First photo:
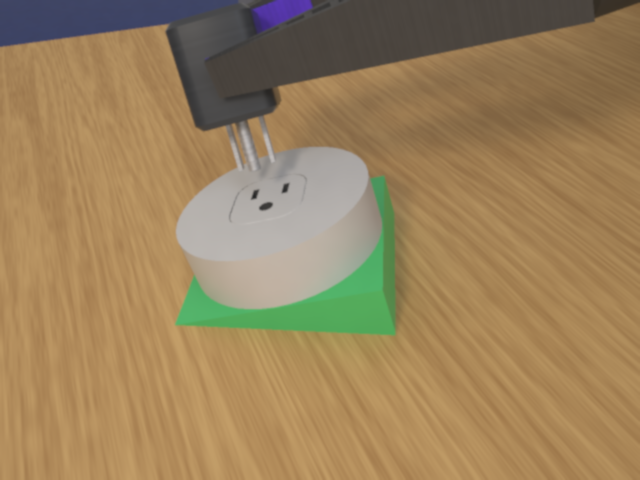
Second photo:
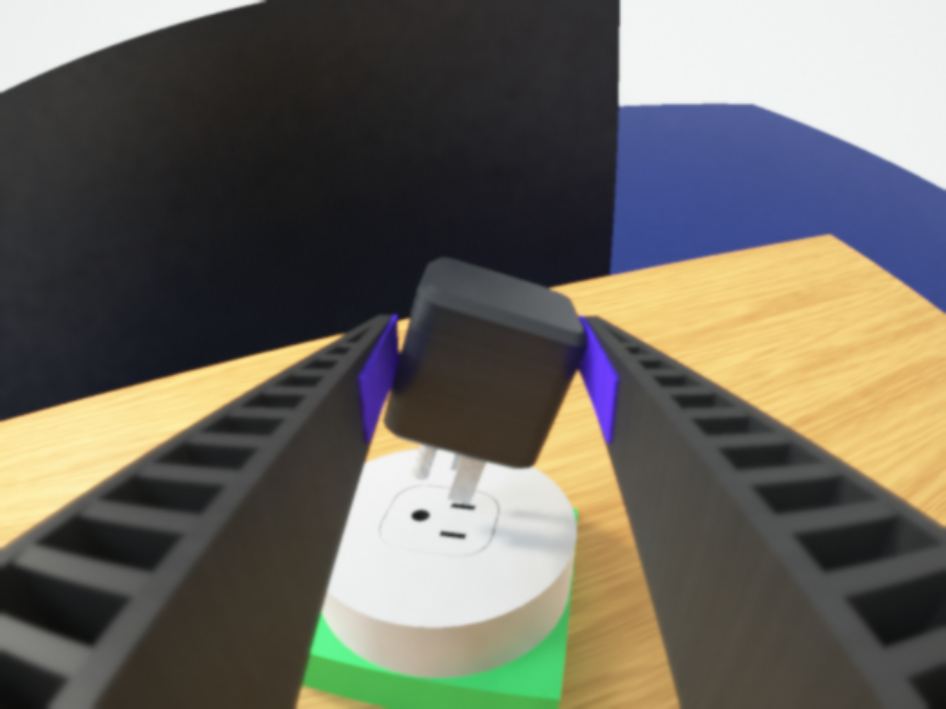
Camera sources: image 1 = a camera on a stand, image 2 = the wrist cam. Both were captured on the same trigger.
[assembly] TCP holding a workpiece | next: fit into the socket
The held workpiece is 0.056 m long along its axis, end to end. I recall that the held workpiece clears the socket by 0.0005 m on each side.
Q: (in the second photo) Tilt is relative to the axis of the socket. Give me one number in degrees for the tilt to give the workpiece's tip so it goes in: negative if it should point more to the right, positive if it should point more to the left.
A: -17.7°
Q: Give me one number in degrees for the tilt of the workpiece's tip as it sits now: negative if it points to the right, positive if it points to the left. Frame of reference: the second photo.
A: +17.7°
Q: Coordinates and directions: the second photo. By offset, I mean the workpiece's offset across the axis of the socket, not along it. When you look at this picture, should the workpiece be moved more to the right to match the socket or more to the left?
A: left
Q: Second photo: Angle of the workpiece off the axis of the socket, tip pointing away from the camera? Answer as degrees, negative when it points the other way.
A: 4.5
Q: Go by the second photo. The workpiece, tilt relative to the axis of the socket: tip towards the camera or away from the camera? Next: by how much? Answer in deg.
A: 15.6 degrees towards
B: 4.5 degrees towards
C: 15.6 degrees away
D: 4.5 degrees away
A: D
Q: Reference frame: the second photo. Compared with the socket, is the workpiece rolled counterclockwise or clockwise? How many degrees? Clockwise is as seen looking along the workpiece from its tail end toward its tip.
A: 10.5 degrees counterclockwise
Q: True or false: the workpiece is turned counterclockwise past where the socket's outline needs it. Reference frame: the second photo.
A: True
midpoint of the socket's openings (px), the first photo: (268, 198)
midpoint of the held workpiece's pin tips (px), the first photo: (256, 168)
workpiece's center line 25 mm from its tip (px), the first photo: (237, 102)
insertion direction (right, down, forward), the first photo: [0.28, 0.79, 0.54]
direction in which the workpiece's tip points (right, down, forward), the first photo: [0.26, 0.93, 0.26]
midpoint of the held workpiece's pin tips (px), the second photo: (440, 481)
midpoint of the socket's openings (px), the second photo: (440, 518)
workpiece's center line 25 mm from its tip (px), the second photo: (467, 406)
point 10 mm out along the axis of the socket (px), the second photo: (438, 490)
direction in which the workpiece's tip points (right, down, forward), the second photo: [-0.30, 0.86, 0.40]
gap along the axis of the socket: 13 mm
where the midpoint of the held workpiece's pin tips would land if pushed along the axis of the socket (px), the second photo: (443, 518)
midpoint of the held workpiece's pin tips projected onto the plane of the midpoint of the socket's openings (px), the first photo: (268, 197)
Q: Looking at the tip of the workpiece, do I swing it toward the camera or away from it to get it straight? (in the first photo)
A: Away
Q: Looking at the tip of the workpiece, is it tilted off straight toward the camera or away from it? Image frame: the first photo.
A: Toward
